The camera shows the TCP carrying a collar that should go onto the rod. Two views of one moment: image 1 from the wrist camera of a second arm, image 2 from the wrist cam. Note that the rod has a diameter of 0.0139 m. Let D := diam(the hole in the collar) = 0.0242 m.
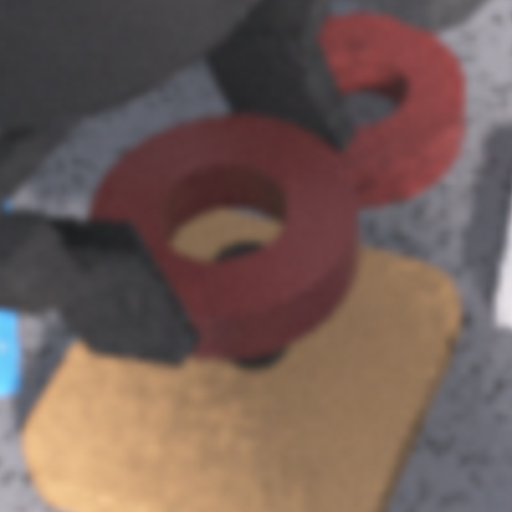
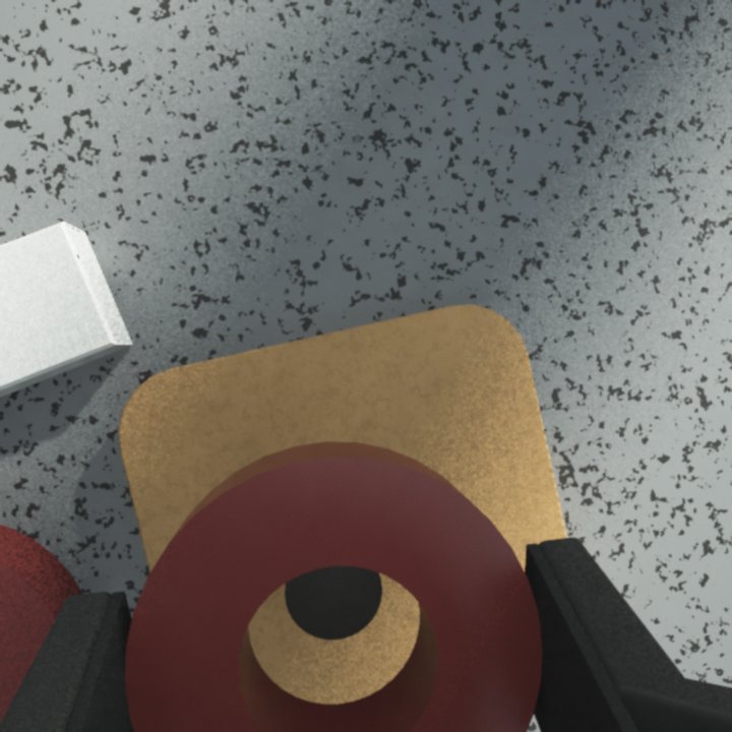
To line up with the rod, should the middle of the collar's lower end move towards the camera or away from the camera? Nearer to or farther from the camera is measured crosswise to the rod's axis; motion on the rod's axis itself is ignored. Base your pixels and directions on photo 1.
towards
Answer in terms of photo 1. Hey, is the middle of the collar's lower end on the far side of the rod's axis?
yes
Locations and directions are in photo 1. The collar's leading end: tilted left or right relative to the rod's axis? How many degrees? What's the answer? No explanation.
0°
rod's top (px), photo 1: x=245, y=267
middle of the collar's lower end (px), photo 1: x=229, y=256
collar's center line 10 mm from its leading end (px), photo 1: x=224, y=221
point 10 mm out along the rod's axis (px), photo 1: x=240, y=233
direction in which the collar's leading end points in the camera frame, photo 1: [0.02, 0.67, 0.74]
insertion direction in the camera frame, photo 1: [0.01, 0.67, 0.75]
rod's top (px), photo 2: x=333, y=591
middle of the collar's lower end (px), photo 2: x=334, y=619
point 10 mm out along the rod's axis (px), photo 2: x=337, y=620
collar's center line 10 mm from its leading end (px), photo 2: x=338, y=652
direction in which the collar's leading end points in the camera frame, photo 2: [-0.09, -0.03, 1.00]
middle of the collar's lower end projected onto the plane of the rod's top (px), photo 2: x=334, y=615
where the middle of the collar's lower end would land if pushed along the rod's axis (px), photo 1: x=230, y=260
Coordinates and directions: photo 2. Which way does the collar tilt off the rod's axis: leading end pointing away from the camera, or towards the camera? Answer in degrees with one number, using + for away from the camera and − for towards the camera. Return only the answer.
0
